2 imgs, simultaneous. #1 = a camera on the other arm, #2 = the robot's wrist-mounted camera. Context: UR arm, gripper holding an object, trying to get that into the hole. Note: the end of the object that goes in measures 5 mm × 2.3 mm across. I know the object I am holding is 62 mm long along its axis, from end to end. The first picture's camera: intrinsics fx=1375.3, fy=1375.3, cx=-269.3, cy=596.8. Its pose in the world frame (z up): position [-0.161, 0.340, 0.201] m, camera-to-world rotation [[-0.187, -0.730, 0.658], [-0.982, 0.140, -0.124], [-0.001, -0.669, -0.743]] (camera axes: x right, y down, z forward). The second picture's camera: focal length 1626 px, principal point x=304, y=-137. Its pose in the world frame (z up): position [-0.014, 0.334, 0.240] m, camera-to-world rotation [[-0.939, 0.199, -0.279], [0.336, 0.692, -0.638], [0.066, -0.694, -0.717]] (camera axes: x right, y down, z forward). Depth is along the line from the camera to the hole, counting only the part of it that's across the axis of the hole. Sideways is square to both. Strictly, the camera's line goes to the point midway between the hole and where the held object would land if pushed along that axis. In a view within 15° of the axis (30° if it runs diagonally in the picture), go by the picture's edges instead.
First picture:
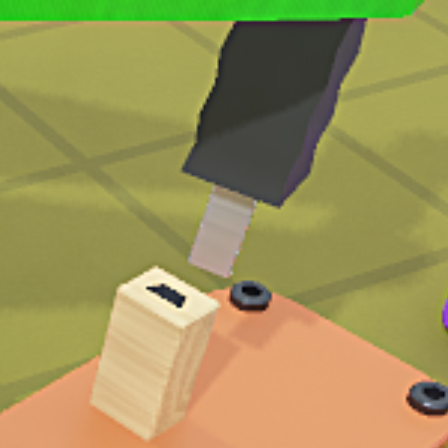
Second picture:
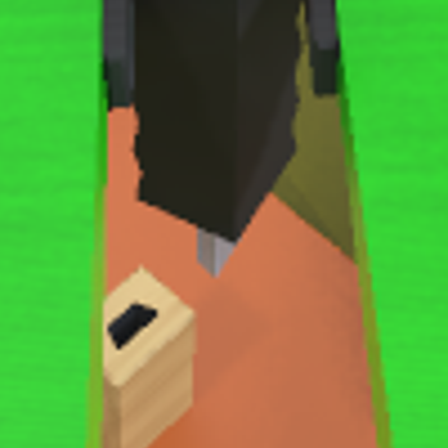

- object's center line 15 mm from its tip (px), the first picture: x=255, y=144
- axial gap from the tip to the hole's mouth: 9.6 mm
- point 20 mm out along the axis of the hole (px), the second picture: x=127, y=206
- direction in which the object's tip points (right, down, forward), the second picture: [-0.04, 0.74, 0.68]

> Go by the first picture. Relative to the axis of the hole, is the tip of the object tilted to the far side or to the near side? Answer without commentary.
near side

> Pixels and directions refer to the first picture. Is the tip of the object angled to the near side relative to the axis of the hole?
yes
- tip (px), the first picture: x=210, y=266
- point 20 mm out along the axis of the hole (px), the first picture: x=210, y=145

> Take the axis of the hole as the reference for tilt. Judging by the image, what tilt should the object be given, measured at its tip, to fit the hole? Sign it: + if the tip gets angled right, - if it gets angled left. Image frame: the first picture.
3.0°

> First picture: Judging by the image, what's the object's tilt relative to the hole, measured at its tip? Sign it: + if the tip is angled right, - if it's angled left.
-3.0°
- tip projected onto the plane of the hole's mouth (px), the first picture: x=190, y=334

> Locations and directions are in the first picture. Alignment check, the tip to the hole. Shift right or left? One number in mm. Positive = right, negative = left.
-3.7
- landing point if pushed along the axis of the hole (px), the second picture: x=214, y=306

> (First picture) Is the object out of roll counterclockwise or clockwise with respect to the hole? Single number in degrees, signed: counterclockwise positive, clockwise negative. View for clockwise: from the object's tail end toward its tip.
15.1

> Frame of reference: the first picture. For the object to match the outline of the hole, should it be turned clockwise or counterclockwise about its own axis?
clockwise

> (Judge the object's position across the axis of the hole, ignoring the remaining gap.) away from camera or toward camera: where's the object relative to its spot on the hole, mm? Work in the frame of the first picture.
toward camera, 7.2 mm

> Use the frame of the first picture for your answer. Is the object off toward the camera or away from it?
toward
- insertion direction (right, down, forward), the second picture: [-0.07, 0.69, 0.72]
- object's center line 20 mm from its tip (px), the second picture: x=217, y=112
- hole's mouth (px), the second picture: x=130, y=323
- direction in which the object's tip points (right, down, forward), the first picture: [-0.06, 0.68, 0.73]
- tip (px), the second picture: x=217, y=253
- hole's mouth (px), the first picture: x=169, y=294

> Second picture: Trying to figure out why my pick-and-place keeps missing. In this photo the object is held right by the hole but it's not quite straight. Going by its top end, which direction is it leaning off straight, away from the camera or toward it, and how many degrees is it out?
Away from the camera, 3.5°

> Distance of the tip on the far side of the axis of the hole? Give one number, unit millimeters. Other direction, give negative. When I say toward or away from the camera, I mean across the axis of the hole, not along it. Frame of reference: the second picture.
1.7
